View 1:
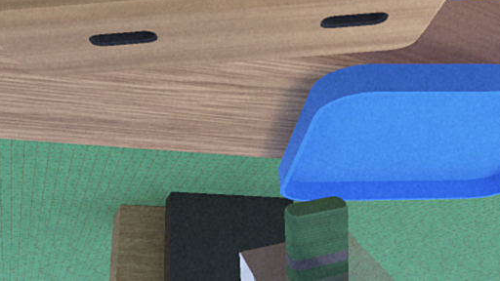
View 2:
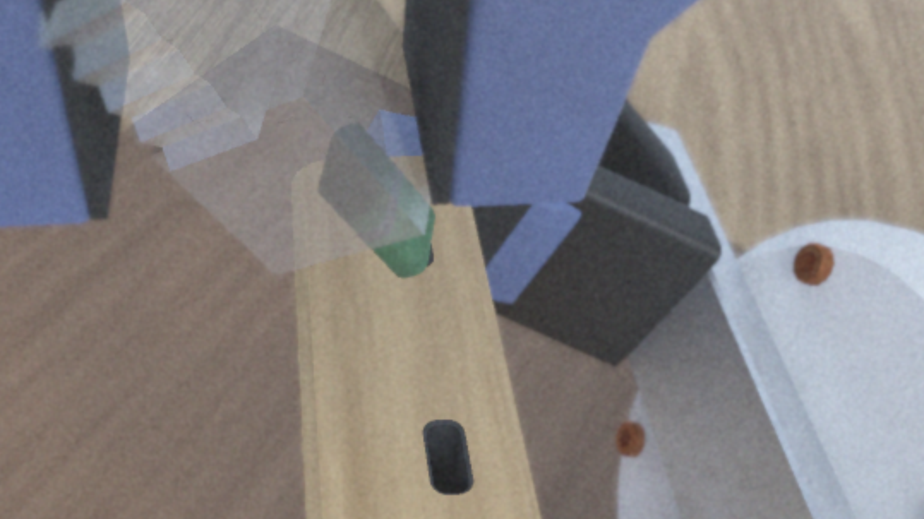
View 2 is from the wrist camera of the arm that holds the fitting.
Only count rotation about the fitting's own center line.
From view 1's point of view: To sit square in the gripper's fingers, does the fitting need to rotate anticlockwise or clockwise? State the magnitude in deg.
17 deg clockwise
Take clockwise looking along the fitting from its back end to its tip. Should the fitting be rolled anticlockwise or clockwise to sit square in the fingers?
anticlockwise
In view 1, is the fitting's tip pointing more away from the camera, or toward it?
toward
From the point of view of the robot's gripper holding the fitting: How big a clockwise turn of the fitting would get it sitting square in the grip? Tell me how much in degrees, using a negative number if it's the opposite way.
-17
